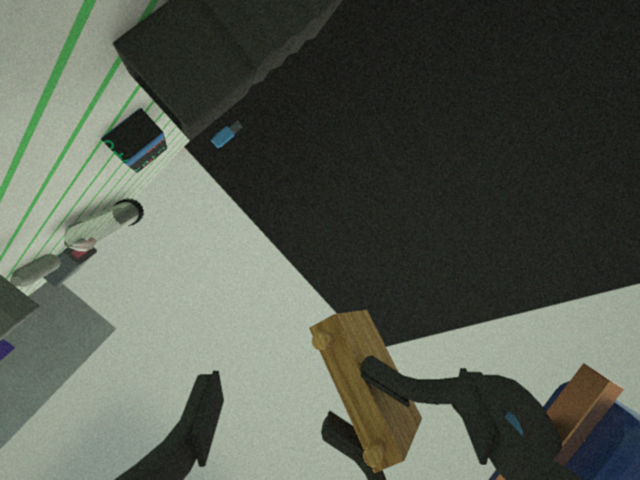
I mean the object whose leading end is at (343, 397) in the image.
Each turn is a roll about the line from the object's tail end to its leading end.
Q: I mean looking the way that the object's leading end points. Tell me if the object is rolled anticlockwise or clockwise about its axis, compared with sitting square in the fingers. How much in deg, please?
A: Anticlockwise, 27°

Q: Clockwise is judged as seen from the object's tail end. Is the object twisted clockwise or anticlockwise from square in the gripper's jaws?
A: Anticlockwise

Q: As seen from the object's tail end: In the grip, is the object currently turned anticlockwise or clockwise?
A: Anticlockwise
